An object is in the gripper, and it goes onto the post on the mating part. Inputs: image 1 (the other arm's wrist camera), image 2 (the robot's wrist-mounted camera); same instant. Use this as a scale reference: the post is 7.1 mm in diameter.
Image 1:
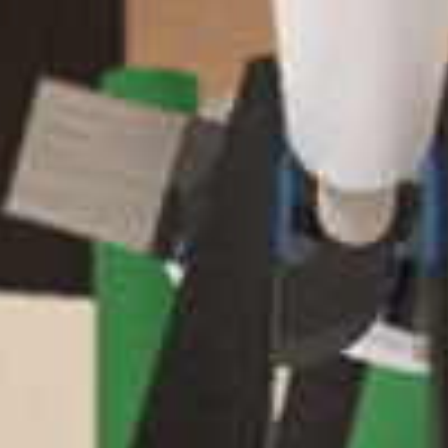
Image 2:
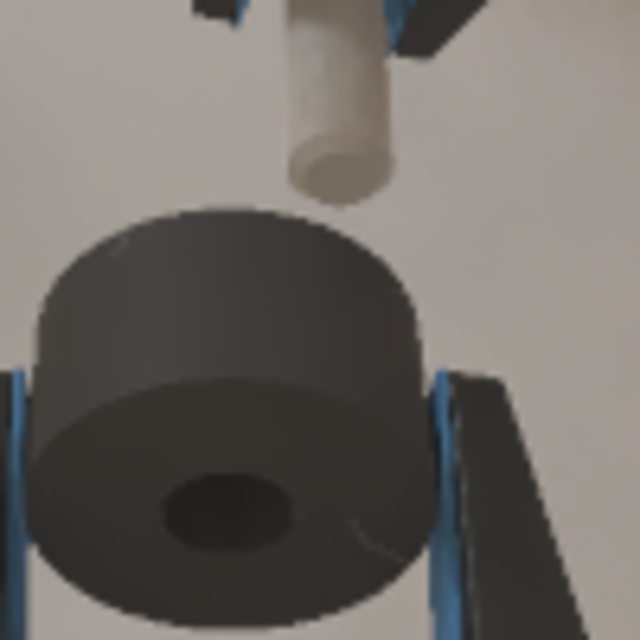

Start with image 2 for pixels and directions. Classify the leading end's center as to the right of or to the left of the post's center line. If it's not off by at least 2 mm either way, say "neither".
Left
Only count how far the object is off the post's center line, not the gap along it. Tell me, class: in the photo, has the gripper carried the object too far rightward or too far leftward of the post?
It has carried it too far leftward.
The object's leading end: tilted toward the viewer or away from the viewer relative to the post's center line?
Away
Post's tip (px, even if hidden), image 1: (355, 211)
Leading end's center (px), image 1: (287, 230)
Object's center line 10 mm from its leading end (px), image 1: (290, 257)
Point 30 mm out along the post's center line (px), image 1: (352, 281)
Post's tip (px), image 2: (341, 180)
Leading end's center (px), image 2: (226, 342)
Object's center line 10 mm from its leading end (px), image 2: (228, 472)
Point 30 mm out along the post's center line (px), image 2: (357, 570)
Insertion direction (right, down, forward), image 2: [0.07, -0.74, 0.67]
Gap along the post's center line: 14.1 mm
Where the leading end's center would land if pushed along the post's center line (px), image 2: (228, 176)
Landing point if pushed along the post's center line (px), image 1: (282, 192)
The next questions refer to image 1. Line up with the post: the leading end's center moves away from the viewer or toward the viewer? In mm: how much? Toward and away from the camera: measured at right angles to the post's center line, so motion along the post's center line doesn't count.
2.1 mm toward
